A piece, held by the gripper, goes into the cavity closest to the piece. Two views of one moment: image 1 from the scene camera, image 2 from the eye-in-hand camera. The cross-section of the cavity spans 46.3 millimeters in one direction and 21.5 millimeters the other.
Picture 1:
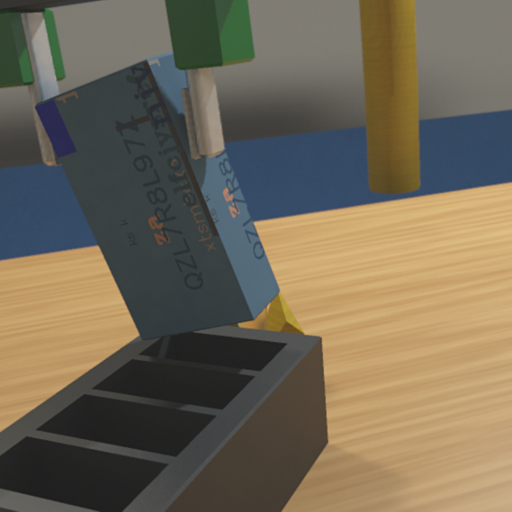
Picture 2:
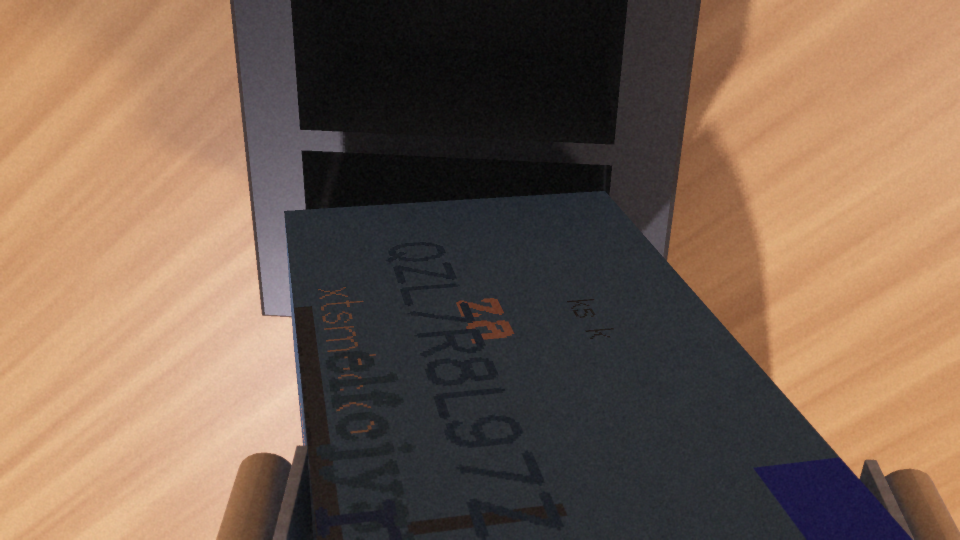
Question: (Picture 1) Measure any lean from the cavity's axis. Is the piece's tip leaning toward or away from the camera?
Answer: It's leaning toward the camera.
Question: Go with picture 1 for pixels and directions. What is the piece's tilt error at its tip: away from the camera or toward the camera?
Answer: The tip is off by 4° toward the camera.
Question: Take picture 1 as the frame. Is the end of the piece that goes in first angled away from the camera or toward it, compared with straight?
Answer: toward
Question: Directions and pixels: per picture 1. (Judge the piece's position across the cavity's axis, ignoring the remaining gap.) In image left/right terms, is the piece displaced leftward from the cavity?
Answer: No
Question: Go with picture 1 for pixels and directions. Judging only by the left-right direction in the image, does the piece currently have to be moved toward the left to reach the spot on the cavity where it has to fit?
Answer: Yes
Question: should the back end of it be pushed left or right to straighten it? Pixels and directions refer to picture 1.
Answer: right
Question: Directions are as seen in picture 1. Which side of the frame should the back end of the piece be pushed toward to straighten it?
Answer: Right
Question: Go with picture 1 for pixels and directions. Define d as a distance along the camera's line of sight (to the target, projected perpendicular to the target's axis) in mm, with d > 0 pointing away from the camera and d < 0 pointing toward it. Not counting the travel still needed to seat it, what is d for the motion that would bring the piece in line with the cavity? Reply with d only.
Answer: -1.1
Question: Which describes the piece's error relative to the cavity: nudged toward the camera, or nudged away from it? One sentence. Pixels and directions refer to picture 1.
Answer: It's nudged away from the camera.
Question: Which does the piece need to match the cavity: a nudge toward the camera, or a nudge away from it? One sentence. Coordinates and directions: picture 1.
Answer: It needs a nudge toward the camera.
